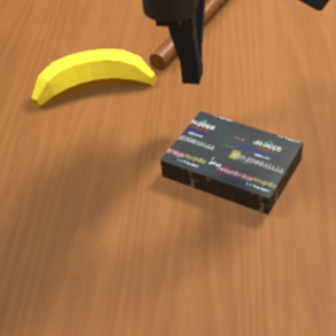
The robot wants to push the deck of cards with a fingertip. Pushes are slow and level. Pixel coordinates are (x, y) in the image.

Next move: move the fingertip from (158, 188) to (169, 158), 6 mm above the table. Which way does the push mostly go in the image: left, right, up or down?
up

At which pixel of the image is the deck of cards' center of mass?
(232, 159)

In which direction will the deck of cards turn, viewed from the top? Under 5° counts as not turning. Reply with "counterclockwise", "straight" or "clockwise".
clockwise
